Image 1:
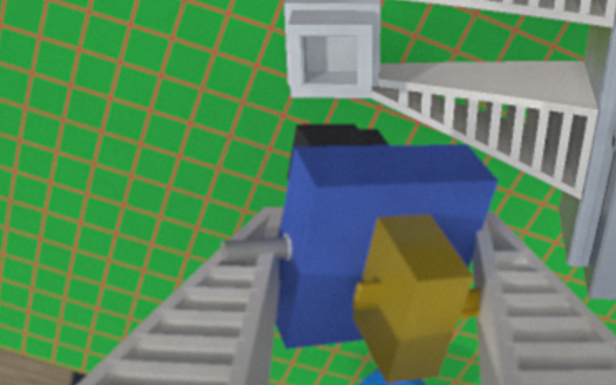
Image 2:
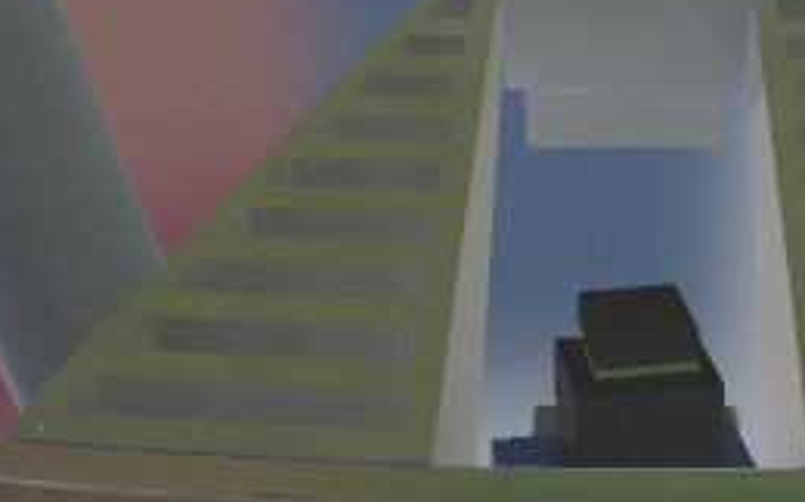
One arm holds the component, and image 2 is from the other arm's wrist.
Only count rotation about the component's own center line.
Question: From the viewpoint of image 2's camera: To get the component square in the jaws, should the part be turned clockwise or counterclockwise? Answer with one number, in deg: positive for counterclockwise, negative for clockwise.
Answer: -12

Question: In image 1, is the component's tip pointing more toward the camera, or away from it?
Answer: away
